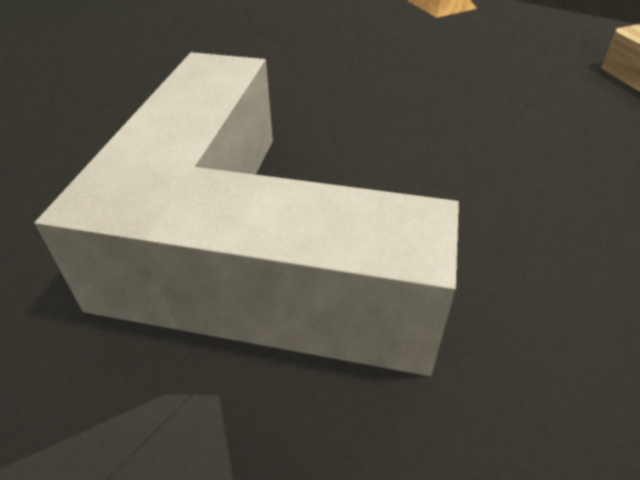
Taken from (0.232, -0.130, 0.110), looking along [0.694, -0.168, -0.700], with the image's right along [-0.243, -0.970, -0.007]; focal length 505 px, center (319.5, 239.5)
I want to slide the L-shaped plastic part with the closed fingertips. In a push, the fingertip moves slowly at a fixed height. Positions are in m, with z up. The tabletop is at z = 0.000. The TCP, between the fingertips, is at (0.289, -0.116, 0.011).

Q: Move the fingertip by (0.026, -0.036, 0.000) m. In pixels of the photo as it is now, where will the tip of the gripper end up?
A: (328, 281)

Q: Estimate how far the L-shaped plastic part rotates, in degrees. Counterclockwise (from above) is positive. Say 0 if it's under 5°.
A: 16
